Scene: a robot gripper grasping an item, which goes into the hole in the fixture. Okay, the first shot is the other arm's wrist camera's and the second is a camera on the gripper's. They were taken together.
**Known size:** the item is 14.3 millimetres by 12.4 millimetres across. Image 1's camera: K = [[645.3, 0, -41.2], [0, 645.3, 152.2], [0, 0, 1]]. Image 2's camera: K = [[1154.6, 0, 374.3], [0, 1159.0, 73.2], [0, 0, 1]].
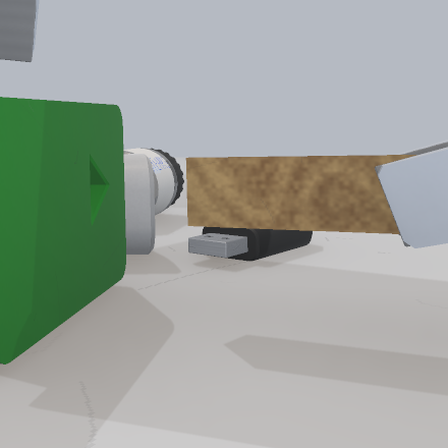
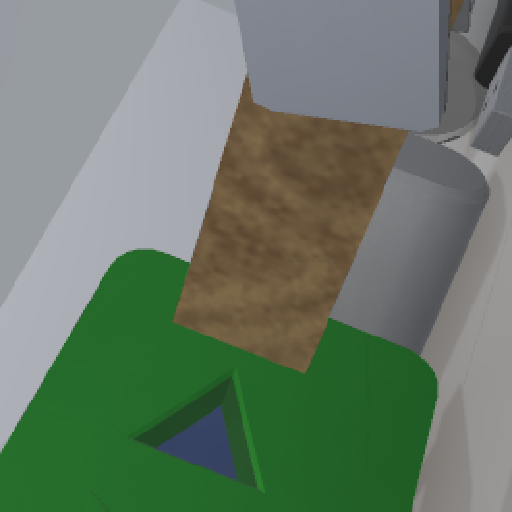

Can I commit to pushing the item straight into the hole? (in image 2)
Yes. It's lined up and straight, so guide it straight in.
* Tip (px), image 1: [190, 190]
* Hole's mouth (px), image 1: [97, 188]
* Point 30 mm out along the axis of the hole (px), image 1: [238, 190]
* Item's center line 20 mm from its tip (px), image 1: [296, 191]
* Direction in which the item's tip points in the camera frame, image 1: [-0.86, 0.02, 0.50]
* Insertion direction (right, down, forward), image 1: [-0.86, 0.01, 0.50]
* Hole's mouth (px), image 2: [209, 430]
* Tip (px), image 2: [251, 318]
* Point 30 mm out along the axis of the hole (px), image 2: [272, 257]
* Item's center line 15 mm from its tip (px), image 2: [287, 219]
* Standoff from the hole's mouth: 21 mm
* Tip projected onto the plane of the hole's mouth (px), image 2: [210, 431]
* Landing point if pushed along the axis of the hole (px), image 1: [97, 188]
